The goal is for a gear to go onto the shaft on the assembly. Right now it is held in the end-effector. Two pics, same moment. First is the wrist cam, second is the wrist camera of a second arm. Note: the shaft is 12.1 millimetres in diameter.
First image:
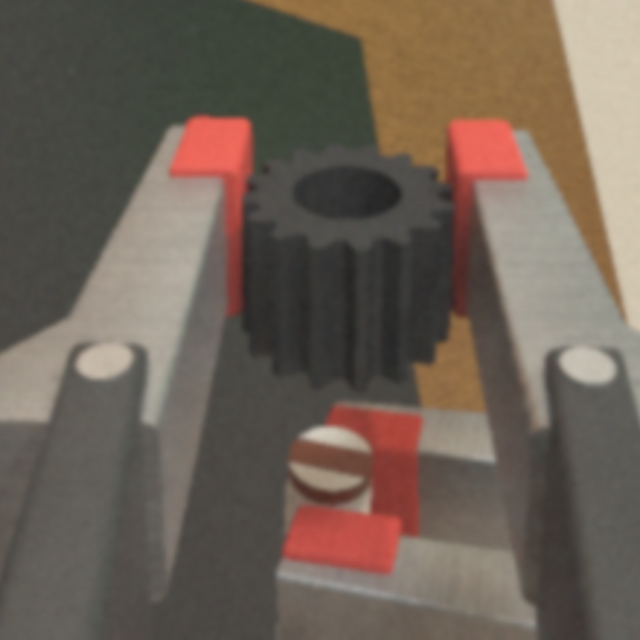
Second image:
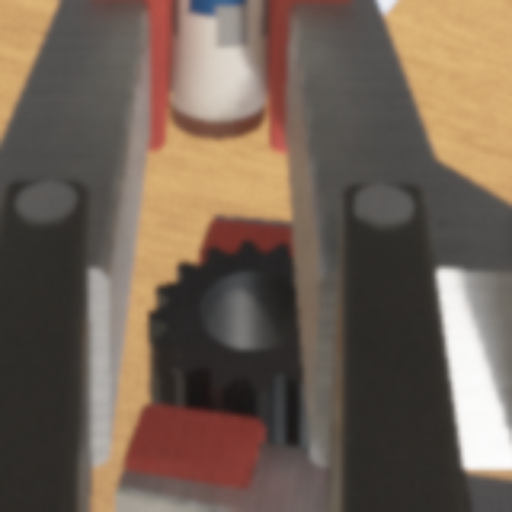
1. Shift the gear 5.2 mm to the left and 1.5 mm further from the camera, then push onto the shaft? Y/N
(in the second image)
No. Tilt the gear's back end 3 degrees nearer to the camera, pivoting on its leading end. Then make that move, and guide it straight on.
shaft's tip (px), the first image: [331, 457]
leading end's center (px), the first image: [345, 321]
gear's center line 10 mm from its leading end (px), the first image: [346, 253]
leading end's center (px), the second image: [254, 308]
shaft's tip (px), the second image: [218, 115]
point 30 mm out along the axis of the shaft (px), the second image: [213, 330]
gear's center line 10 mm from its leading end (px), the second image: [254, 375]
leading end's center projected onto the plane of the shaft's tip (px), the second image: [259, 122]
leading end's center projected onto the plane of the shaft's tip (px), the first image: [333, 486]
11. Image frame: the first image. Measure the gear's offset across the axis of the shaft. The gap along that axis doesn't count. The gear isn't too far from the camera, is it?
No, it isn't.
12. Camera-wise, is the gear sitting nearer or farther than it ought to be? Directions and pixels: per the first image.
nearer
